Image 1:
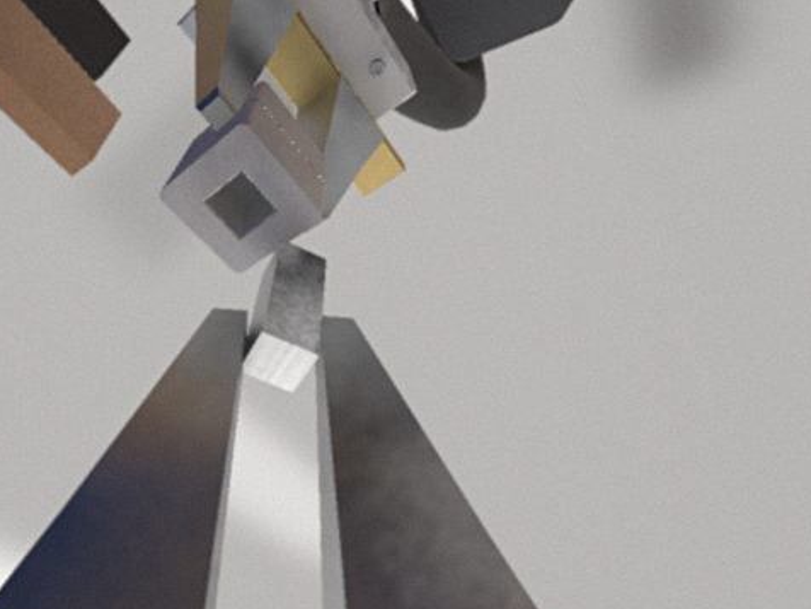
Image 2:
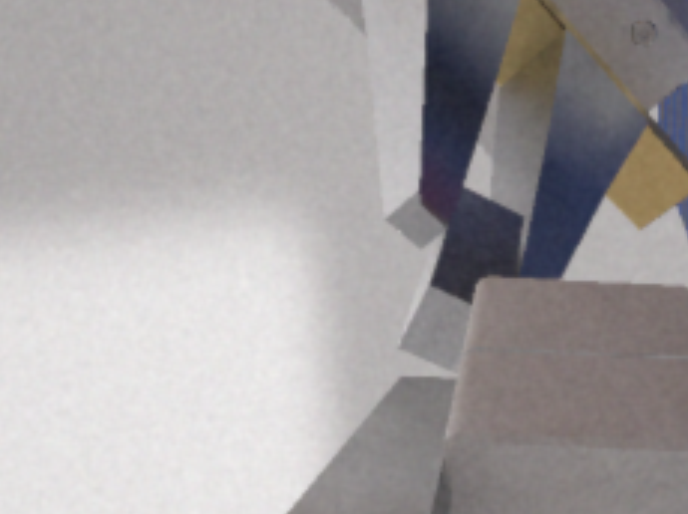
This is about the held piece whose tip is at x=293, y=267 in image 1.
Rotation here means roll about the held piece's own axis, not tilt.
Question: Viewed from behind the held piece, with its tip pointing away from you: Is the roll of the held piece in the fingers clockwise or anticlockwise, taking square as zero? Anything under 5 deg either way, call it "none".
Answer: Clockwise

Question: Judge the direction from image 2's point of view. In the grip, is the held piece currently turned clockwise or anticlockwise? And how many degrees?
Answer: Anticlockwise, 20 deg
